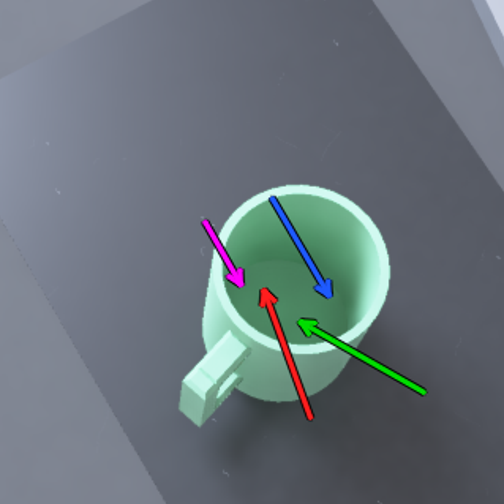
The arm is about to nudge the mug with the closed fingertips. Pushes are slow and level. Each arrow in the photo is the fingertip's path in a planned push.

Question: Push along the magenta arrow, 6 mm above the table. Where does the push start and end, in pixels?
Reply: From [205, 222] to [240, 284]

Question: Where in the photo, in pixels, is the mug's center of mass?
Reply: [277, 314]

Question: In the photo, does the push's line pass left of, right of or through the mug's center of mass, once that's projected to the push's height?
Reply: Through it

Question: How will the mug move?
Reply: It slides along with almost no turn.
